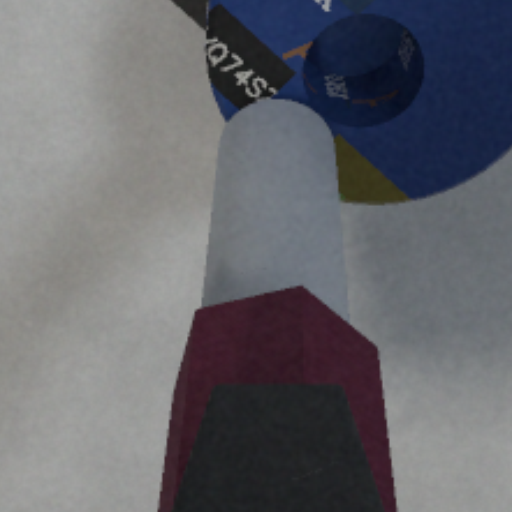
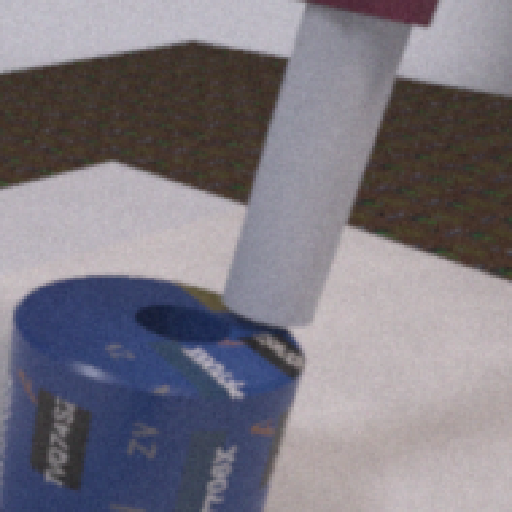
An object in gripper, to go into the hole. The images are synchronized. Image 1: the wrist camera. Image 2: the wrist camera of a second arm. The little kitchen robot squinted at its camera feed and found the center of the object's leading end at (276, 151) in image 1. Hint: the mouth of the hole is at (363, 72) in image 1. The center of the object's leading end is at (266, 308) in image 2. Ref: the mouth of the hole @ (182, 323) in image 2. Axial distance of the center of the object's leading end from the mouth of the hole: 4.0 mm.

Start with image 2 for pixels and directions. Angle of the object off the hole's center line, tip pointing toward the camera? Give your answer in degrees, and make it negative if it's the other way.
1.4
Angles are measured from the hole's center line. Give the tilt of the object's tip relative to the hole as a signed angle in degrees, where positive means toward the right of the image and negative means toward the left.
-3.2°
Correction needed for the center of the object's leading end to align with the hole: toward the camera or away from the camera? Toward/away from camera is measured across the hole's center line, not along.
toward
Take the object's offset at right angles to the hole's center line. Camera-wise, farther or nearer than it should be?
Farther
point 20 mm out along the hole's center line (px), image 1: (374, 108)
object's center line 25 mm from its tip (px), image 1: (276, 208)
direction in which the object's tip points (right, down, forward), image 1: [0.00, -0.50, 0.87]
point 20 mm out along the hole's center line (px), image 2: (197, 253)
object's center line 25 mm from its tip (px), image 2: (293, 222)
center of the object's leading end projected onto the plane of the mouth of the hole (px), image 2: (263, 321)
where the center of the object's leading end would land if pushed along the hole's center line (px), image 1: (275, 144)
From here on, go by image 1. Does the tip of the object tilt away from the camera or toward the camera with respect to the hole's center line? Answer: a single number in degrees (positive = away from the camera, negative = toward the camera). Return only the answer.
-1.3
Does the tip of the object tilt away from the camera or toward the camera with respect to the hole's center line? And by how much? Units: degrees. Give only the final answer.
1.3° toward
